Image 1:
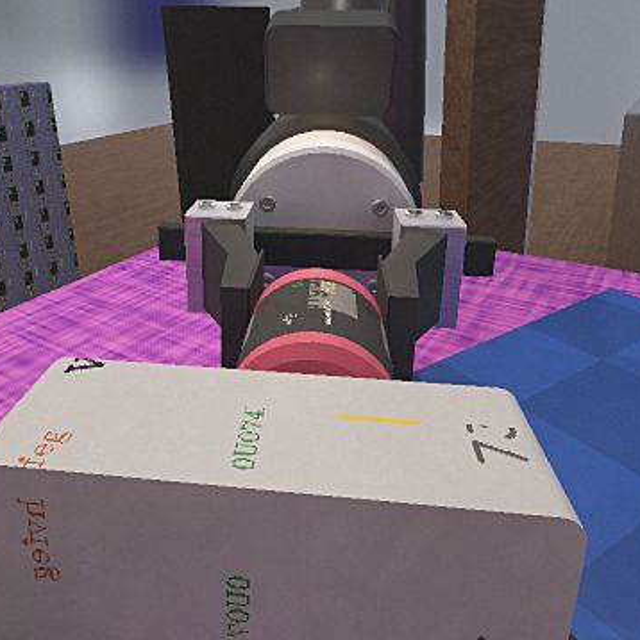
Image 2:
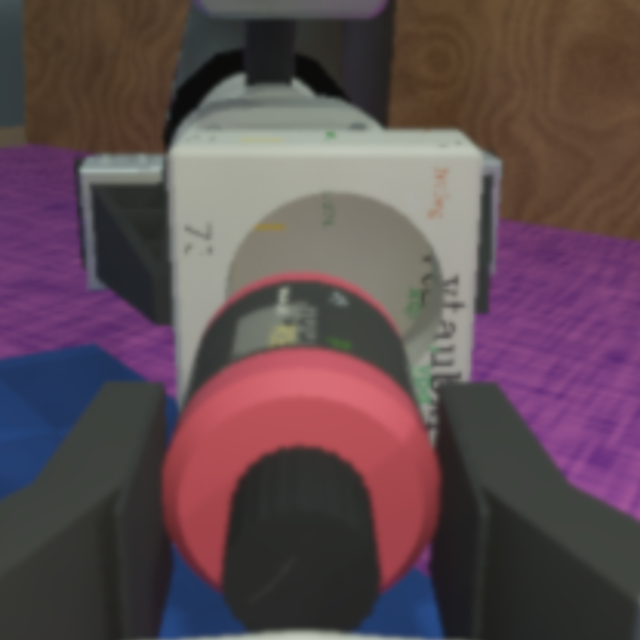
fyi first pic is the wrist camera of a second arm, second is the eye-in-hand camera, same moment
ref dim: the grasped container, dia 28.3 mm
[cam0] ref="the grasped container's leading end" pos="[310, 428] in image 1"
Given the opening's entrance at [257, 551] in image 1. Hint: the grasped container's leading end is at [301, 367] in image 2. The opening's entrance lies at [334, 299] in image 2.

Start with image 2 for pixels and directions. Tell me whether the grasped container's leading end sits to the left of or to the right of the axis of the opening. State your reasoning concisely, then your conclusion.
Leading end at [301, 367], opening at [334, 299]
Gap along the axis ≈ 25.5 mm
Pushed straight in, it lands at [301, 306]
Its miss has a component of 33.9 px left
Scale that way ≈ 6.23 px/mm
Offset = 33.9 / 6.23 = 5.4 mm
Answer: Left
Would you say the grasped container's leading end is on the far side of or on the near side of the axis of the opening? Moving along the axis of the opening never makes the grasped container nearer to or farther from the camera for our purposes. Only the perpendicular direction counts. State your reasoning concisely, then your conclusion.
Image 2: leading end at [301, 367], opening at [334, 299]
Image 1: leading end at [310, 428], opening at [257, 551]
Let g be the gap along the axis, d the offset away from image 2's camera, and s the offset to the right in image 2
s ≈ -5.4 mm
In image 2 it looks 8.6 mm out along the axis: 0.32 g + 0.95 d + 0.05 s = 8.6
In image 1 it looks 18.1 mm out along the axis: 0.72 g - 0.69 d - 0.04 s = 18.1
Solving: g = 25.5 mm, d = 0.7 mm
Answer: Far side
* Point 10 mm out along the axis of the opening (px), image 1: [266, 490]
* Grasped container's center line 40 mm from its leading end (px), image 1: [317, 318]
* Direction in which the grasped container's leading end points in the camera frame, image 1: [-0.12, 0.27, -0.96]
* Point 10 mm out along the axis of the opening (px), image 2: [336, 321]
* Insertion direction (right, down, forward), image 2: [0.00, -0.31, 0.95]
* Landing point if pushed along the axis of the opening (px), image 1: [302, 564]
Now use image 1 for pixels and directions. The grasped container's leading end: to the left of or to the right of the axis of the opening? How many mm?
Right, 5.5 mm
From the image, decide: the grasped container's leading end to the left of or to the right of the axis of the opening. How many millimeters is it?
Right, 5.5 mm
